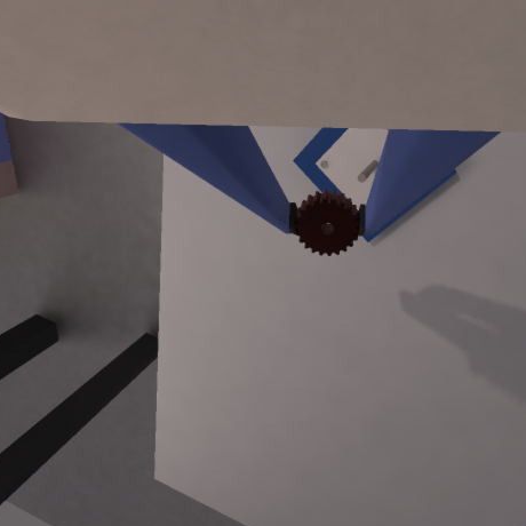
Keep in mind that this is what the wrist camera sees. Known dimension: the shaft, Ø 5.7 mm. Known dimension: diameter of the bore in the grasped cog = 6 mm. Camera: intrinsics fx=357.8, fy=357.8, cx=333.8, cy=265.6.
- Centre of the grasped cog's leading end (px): x=328, y=218
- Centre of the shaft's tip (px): x=361, y=178
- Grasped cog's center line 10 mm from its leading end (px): x=327, y=228
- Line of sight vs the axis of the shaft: 18°
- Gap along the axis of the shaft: 73.6 mm
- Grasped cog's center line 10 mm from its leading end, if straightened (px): x=321, y=225
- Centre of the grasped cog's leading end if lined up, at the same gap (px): x=328, y=214
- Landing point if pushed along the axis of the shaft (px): x=361, y=181
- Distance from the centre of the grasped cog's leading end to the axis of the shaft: 2.1 mm
